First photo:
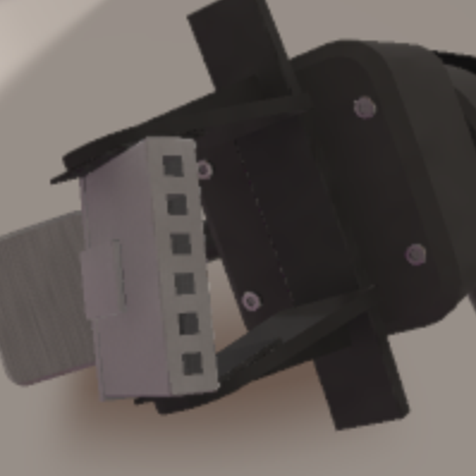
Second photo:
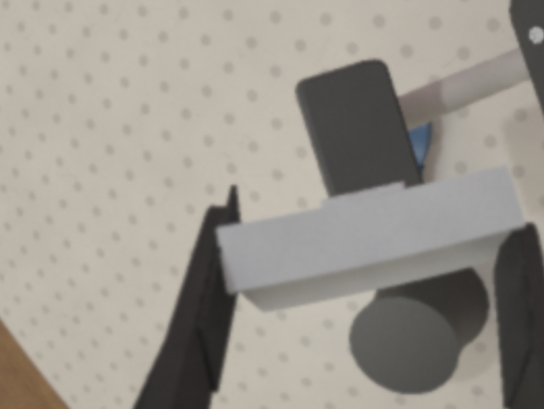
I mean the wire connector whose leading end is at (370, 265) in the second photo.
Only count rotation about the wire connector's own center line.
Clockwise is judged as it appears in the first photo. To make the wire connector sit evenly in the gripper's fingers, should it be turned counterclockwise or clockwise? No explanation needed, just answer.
Counterclockwise
